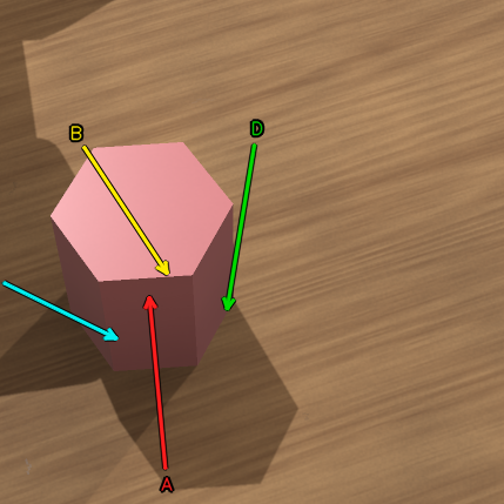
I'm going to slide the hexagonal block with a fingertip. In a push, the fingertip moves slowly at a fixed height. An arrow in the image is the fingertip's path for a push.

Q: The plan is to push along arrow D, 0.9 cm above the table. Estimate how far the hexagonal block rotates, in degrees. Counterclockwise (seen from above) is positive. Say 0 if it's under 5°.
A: -26
